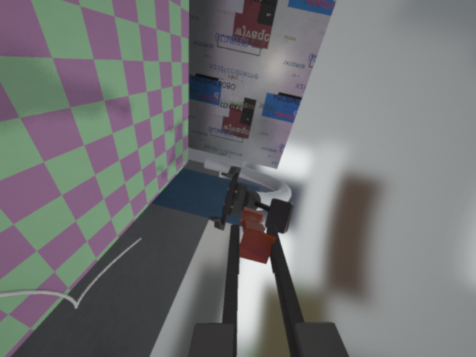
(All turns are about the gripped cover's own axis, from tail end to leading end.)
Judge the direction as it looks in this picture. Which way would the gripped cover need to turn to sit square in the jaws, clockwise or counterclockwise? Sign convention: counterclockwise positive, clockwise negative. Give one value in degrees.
17

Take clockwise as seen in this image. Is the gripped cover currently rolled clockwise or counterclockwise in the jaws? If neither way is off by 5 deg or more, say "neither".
clockwise

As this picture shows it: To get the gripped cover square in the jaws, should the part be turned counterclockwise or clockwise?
counterclockwise
